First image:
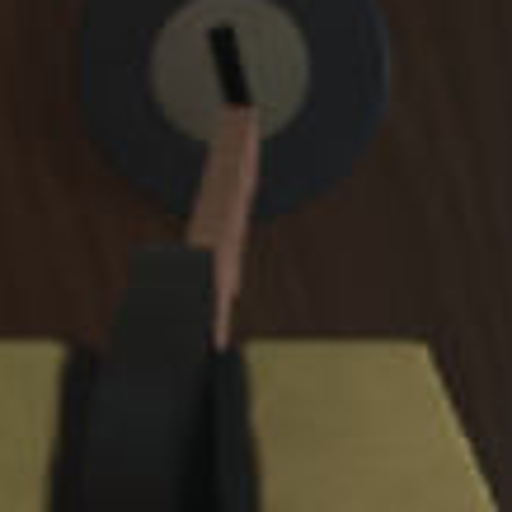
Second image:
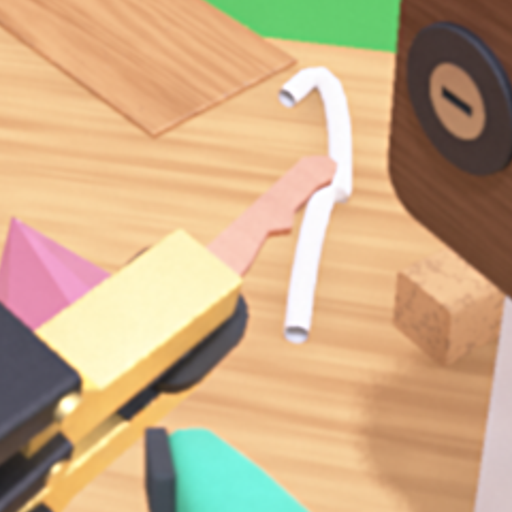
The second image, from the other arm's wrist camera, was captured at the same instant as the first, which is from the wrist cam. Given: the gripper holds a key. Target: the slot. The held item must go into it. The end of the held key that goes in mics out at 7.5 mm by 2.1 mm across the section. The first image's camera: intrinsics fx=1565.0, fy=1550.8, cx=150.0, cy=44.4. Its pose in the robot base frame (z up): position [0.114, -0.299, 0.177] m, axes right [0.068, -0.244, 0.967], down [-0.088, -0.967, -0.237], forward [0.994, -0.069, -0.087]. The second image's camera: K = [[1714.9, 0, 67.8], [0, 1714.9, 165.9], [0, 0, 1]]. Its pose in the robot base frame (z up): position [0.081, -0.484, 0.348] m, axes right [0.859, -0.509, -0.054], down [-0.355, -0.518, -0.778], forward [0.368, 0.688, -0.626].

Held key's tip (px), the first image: (242, 139)
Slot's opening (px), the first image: (229, 69)
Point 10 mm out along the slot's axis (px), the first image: (227, 82)
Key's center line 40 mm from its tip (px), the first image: (161, 506)
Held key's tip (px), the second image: (332, 162)
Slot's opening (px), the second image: (456, 101)
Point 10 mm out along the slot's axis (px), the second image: (410, 122)
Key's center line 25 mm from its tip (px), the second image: (233, 255)
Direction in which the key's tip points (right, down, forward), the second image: [0.69, -0.58, 0.43]
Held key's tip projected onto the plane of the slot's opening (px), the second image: (466, 103)
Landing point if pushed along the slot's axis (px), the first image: (245, 91)
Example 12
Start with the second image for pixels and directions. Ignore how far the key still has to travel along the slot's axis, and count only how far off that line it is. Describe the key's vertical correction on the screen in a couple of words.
Move it up
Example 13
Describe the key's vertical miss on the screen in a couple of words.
Too far down
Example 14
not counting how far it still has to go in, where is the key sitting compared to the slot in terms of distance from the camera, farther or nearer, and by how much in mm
nearer, 2.2 mm
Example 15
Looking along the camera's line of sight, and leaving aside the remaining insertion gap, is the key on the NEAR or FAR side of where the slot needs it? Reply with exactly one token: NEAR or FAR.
NEAR
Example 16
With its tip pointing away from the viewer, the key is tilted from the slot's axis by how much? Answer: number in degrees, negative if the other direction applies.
4
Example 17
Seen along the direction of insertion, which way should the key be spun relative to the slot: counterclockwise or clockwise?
It should be spun counterclockwise.
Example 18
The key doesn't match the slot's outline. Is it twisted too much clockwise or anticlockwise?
clockwise
